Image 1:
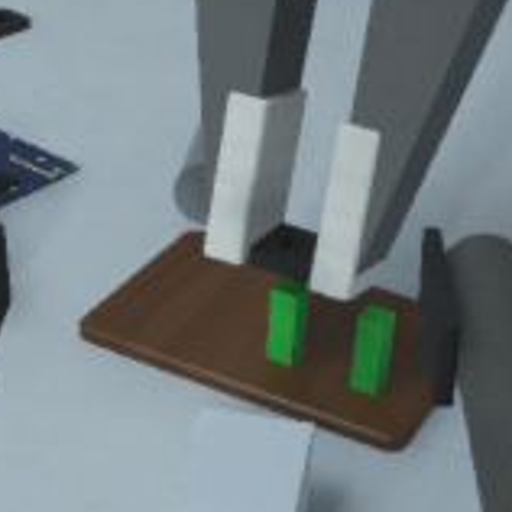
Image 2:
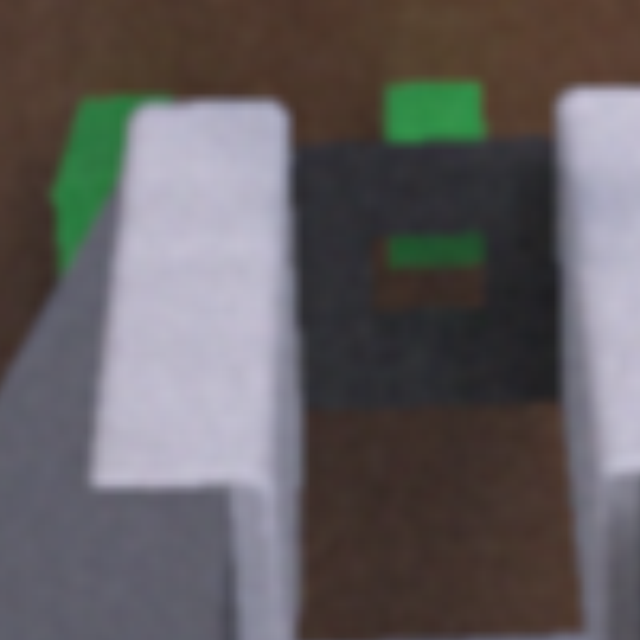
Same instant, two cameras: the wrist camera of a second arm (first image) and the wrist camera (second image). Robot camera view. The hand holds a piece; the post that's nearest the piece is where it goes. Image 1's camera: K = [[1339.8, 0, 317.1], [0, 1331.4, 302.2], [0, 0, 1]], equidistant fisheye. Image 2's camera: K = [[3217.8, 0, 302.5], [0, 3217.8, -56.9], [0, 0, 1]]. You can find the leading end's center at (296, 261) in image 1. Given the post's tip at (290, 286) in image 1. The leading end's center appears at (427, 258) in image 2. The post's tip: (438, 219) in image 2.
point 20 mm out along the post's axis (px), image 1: (296, 208)
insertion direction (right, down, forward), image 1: [-0.08, 0.83, 0.55]
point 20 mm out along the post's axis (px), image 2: (443, 337)
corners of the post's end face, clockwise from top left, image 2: (387, 174), (485, 170), (489, 263), (392, 267)
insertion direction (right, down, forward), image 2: [0.03, -0.26, 0.97]
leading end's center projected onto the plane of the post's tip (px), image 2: (426, 221)
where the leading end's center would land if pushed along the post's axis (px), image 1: (293, 287)
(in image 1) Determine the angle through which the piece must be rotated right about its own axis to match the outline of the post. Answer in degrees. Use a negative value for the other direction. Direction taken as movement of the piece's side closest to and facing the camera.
1
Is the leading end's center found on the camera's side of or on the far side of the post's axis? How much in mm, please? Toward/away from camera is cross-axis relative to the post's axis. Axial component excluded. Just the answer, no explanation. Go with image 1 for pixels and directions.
camera's side, 0.3 mm
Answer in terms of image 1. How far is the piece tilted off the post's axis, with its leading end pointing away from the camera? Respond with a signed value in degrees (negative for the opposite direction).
-4
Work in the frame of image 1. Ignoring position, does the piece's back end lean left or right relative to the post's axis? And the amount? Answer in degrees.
right, 2 degrees
